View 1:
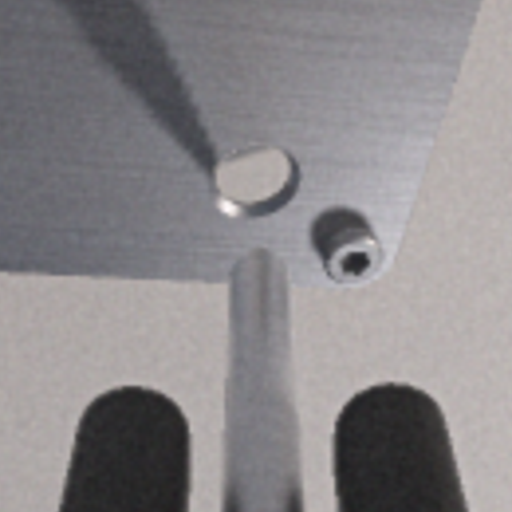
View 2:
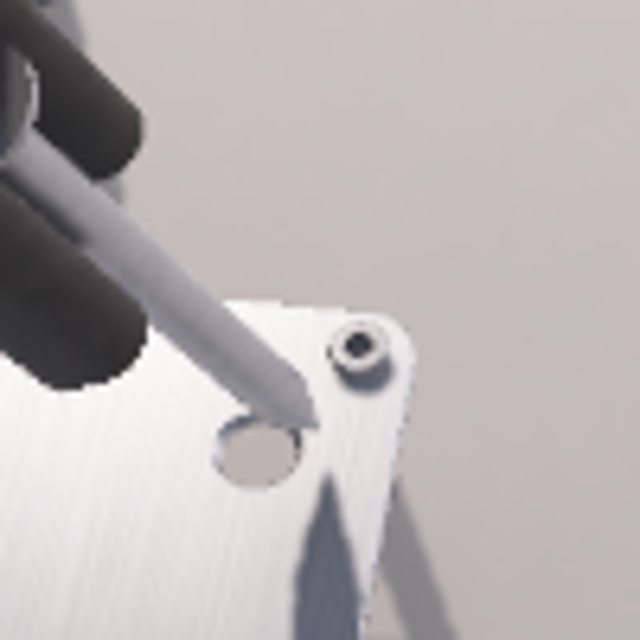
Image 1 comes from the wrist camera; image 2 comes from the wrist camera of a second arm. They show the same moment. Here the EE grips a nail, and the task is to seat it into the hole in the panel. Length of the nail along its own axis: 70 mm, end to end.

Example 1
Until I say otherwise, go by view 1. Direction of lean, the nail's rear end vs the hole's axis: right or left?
left

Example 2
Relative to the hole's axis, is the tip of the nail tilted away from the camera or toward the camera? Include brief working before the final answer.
Tip at (260, 247)
30 mm back along its center line: (261, 374)
If it were straight, that would be at (319, 464)
The difference has a component of 84.8 px toward the camera
At about 8.07 px/mm, that's 84.8 / 8.07 = 10.5 mm
Its rear end leans asin(10.5 / 30) = 20° that way, so its tip points away from the camera
So: away

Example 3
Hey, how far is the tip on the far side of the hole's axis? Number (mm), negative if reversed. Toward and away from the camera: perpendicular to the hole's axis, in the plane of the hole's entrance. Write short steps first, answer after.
View 1: tip at (260, 247), hole at (255, 181)
View 2: tip at (317, 429), hole at (257, 449)
Let g be the gap along the axis, d the offset away from view 1's camera, and s the offset to the right in view 1
s ≈ -1.3 mm
In view 1 it looks 6.5 mm out along the axis: 0.62 g + 0.79 d + 0.01 s = 6.5
In view 2 it looks 6.1 mm across the axis (right is positive): 1.0 d - 0.07 s = 6.1
Solving: g = 2.8 mm, d = 6.0 mm
So: 6.0
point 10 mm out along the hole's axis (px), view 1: (272, 244)
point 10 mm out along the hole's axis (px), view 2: (246, 393)
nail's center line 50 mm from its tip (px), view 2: (79, 219)
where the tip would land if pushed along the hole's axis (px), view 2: (319, 444)
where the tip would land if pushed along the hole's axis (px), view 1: (255, 229)

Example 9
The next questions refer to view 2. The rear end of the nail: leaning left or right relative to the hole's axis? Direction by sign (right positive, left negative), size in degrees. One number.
-20

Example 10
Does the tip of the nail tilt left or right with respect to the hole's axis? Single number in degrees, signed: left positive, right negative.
-20
